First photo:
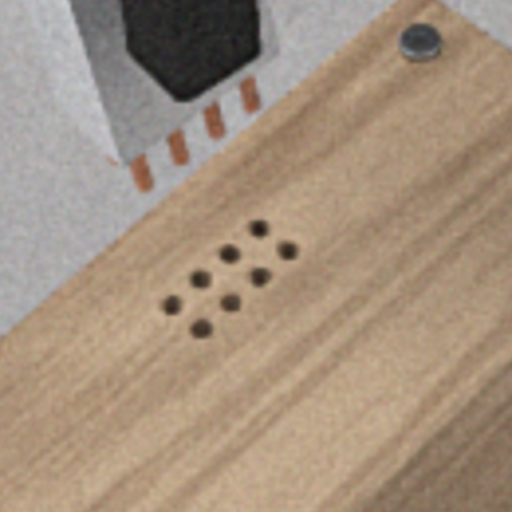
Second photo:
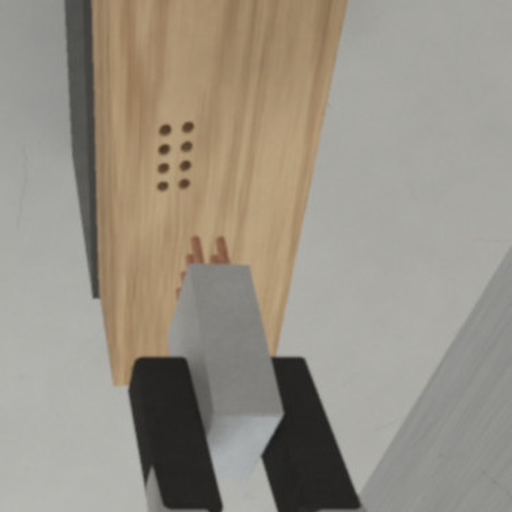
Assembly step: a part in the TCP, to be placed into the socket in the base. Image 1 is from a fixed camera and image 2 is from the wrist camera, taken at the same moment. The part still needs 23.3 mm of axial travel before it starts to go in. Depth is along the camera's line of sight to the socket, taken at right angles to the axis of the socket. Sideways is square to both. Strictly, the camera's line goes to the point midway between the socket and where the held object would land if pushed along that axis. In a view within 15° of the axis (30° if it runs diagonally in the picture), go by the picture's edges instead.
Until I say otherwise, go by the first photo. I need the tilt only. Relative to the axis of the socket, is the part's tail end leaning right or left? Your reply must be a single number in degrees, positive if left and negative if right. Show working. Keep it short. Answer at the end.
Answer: Tip at x=185, y=132
10 mm back along its center line: x=163, y=55
If it were straight, that would be at x=176, y=51
The difference has a component of 13.6 px left
At about 13.57 px/mm, that's 13.6 / 13.57 = 1.0 mm
Its tail end leans asin(1.0 / 10) = 6° that way, so its tip points right
Answer: 6

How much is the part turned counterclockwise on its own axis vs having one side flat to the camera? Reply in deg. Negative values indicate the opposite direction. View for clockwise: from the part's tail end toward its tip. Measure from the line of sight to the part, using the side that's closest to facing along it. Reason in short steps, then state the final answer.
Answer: Across its tip, its midline runs from x=125, y=175 to x=243, y=89
Square to the camera, that would run from x=112, y=152 to x=257, y=111
So it's rolled about 25° counterclockwise
Answer: 25

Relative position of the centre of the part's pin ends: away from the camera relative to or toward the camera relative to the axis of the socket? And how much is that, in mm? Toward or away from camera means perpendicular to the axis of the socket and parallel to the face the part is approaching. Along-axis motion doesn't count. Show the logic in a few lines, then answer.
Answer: The first photo: tip at x=185, y=132, socket at x=231, y=276
The second photo: tip at x=199, y=266, socket at x=175, y=158
Let g be the gap along the axis, d the offset away from the first photo's camera, and s the offset to the right in the first photo
s ≈ -2.5 mm
In the first photo it looks 11.4 mm out along the axis: 0.56 g + 0.83 d + 0.01 s = 11.4
In the second photo it looks 15.8 mm out along the axis: 0.57 g - 0.69 d - 0.44 s = 15.8
Solving: g = 23.4 mm, d = -2.0 mm
Answer: toward, 2.0 mm

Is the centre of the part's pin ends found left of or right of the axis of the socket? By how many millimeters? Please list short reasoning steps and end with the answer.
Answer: Tip at x=185, y=132, socket at x=231, y=276
Gap along the axis ≈ 23.3 mm
Pushed straight in, it lands at x=203, y=299
Its miss has a component of 30.3 px left
Scale that way ≈ 12.0 px/mm
Offset = 30.3 / 12.0 = 2.5 mm
Answer: left, 2.5 mm

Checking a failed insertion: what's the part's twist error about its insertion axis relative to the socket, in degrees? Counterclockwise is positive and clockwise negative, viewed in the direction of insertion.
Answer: -8°

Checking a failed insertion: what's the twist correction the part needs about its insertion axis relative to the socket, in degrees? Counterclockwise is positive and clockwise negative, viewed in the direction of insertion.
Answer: 8°
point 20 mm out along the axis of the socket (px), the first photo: x=218, y=133
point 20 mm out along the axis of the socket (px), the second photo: x=197, y=234
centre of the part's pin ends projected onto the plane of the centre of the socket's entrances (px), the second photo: x=173, y=175
